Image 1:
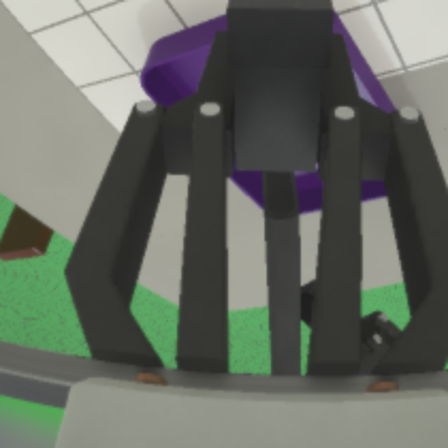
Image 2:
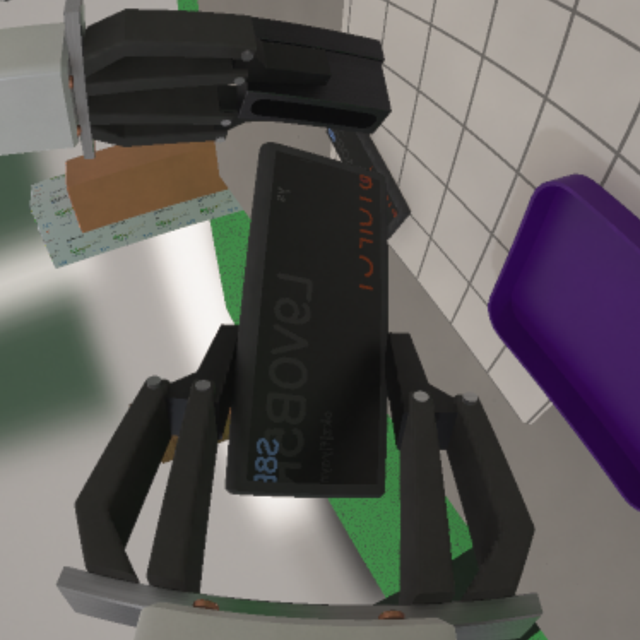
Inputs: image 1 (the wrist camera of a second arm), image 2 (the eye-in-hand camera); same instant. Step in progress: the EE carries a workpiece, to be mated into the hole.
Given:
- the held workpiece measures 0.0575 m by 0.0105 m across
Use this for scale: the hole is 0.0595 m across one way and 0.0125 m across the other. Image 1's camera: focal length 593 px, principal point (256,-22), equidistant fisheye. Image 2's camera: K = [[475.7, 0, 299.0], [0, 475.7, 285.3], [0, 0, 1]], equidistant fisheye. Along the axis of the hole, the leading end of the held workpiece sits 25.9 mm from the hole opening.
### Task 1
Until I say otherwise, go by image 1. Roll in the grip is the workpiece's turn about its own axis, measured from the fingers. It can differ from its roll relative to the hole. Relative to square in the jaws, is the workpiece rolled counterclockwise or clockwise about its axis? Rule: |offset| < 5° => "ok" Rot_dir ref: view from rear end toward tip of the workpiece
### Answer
Clockwise

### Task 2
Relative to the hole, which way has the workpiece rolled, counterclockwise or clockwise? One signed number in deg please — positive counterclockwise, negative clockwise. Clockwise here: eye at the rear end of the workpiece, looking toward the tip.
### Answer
-3.7

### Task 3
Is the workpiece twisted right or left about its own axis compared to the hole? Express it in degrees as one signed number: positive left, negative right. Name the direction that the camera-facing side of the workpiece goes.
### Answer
-3.7

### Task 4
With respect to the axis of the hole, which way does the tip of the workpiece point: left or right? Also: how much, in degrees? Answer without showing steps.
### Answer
Left, 3.5°

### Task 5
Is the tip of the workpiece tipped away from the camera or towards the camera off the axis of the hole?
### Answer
Away

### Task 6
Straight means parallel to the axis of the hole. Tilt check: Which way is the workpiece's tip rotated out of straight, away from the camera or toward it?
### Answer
The tip is rotated 9.1° away from the camera.
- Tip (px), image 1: (277,167)
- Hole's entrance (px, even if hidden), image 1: (277,103)
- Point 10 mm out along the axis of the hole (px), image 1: (276,130)
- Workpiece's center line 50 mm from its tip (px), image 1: (281,283)
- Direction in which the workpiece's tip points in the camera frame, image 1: [-0.04, -0.98, -0.18]
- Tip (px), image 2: (325,162)
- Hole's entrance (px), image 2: (315,113)
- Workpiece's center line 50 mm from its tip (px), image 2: (320,270)
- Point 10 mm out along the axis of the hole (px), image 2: (317,132)
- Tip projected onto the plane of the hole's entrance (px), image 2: (319,113)
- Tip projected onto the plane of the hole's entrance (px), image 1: (280,101)

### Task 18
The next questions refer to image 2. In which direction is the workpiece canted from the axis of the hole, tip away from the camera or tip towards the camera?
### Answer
Away

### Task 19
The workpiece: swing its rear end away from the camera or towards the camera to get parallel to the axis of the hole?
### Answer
Away
